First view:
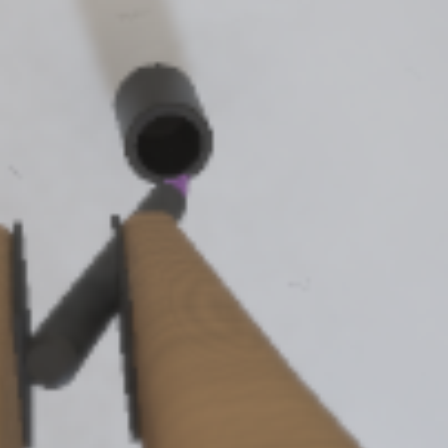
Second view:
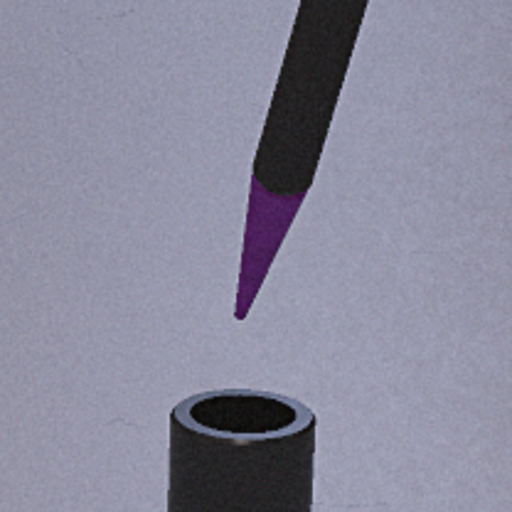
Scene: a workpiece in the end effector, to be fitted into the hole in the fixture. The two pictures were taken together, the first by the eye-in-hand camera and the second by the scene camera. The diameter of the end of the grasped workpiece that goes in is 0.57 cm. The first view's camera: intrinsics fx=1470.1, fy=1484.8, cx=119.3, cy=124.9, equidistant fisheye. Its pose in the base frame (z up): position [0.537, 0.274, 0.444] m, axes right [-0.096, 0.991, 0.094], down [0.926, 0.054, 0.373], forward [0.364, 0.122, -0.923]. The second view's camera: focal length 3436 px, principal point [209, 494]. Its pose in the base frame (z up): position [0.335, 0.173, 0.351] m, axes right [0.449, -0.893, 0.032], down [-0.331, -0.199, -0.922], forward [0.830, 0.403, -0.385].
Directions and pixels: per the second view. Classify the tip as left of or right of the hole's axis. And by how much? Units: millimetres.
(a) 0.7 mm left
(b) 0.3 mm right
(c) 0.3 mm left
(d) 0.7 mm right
a
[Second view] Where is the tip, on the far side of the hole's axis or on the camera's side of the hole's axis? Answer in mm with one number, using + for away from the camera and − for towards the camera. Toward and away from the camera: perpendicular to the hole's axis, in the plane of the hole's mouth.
+1.9
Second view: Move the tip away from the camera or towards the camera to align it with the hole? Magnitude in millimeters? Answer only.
Towards, 1.9 mm
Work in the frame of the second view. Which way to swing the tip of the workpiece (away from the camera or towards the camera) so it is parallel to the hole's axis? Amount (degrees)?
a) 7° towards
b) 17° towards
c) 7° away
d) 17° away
b
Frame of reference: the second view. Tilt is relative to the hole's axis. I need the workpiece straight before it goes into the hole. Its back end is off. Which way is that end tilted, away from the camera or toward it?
Toward the camera.
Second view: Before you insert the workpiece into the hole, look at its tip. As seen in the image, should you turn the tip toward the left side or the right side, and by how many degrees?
The right side, 12 degrees
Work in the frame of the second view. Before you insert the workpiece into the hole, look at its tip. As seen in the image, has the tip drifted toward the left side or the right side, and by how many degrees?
The left side, 12 degrees
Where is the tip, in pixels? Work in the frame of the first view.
[185, 178]
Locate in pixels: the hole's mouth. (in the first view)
[169, 145]
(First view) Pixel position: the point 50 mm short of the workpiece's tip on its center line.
[121, 264]
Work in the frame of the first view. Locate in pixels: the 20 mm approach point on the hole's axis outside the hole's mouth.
[185, 197]
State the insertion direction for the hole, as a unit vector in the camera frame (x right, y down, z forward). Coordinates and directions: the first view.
[-0.09, -0.37, 0.92]
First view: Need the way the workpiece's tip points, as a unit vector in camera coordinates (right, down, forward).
[0.20, -0.18, 0.96]
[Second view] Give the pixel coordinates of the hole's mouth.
[243, 413]
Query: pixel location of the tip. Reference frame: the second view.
[239, 316]
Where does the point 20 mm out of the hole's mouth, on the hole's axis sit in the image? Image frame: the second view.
[250, 224]
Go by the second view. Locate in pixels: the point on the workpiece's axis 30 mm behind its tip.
[313, 69]
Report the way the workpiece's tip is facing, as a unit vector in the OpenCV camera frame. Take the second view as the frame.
[-0.23, 0.75, 0.62]
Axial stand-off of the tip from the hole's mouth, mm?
9.7 mm
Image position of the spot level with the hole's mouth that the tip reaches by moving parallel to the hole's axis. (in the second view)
[236, 406]
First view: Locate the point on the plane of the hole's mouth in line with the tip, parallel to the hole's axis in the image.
[177, 154]
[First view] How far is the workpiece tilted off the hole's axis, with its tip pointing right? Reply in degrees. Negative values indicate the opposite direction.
+13
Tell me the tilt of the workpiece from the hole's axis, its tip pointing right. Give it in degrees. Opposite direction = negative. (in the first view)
+13
